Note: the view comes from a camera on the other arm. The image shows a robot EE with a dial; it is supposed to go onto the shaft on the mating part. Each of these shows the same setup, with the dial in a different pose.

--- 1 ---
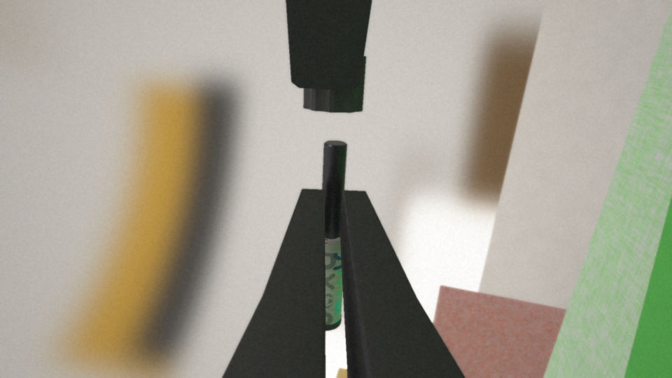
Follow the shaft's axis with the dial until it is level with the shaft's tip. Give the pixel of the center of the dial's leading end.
(331, 139)

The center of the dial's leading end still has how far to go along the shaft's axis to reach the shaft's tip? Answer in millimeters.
9 mm

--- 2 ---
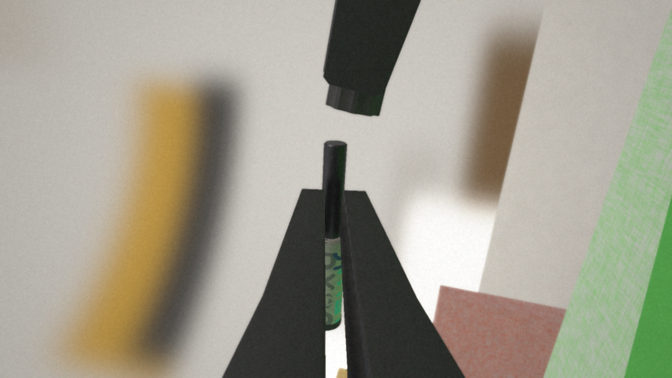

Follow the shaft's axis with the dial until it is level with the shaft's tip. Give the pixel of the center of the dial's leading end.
(350, 134)

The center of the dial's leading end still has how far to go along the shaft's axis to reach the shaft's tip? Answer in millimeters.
8 mm

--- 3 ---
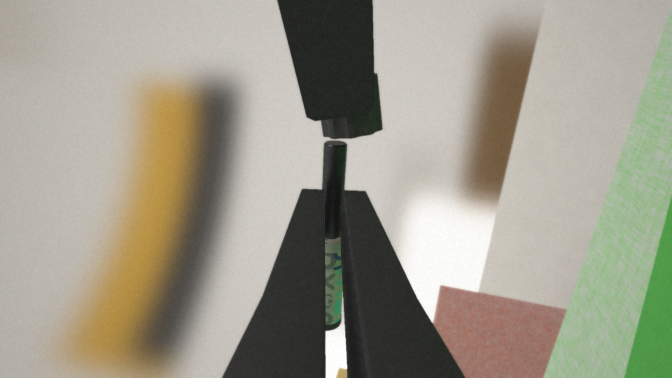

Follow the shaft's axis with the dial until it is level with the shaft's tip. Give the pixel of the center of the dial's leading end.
(352, 143)

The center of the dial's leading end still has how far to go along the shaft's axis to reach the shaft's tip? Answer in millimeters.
3 mm

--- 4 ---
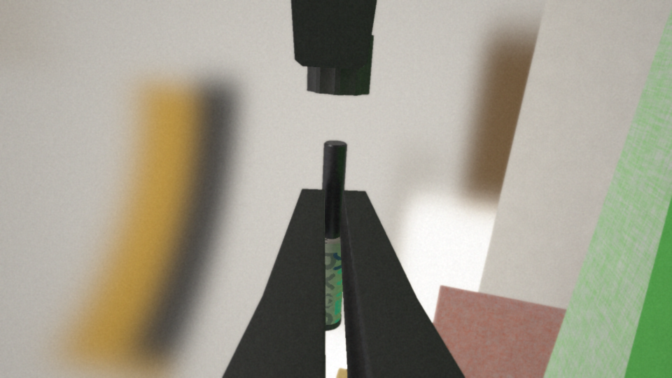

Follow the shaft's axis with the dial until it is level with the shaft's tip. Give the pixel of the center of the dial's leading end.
(335, 142)

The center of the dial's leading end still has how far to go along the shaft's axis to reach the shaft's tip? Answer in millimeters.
14 mm

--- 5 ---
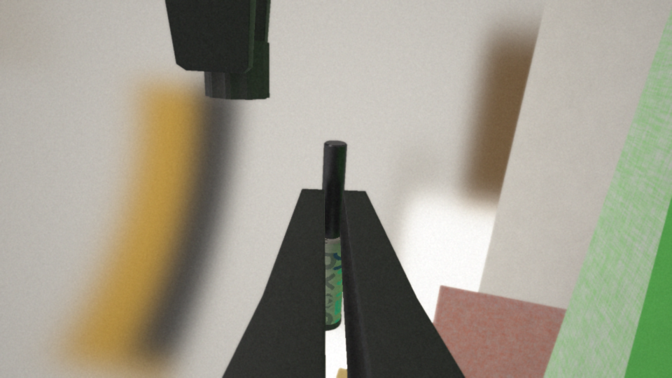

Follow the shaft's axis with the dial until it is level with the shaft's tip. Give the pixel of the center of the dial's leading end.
(239, 136)

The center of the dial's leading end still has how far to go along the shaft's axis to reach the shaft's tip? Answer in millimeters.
11 mm

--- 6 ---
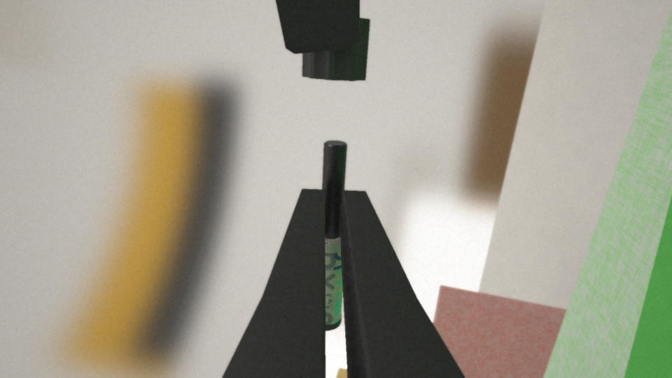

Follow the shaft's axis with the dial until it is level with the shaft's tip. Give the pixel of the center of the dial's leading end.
(331, 142)

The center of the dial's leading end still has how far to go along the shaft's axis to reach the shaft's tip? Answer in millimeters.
17 mm

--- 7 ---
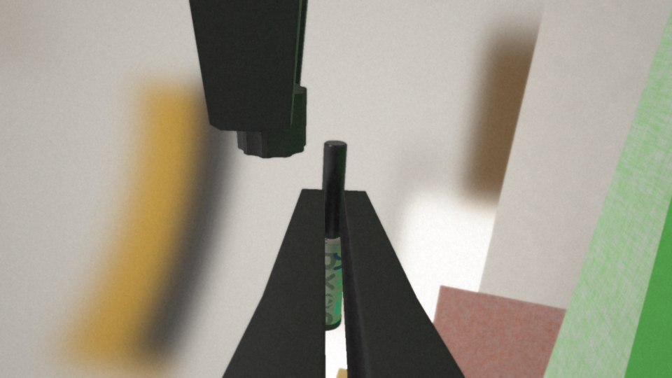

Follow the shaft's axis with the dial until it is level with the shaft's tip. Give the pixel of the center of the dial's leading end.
(272, 149)

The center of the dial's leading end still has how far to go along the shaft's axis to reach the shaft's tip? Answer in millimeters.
1 mm

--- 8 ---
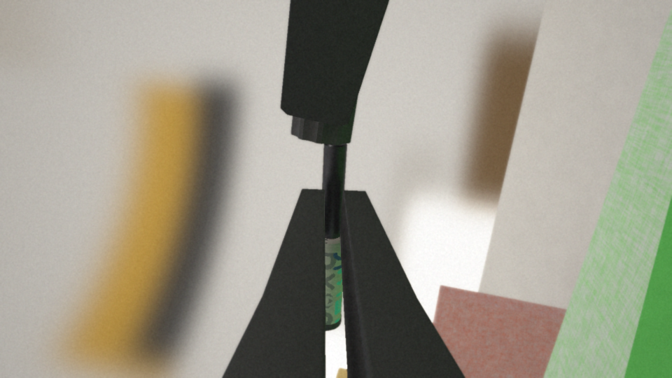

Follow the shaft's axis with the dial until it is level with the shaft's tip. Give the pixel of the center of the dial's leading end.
(321, 142)

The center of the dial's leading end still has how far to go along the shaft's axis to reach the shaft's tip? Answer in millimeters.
2 mm
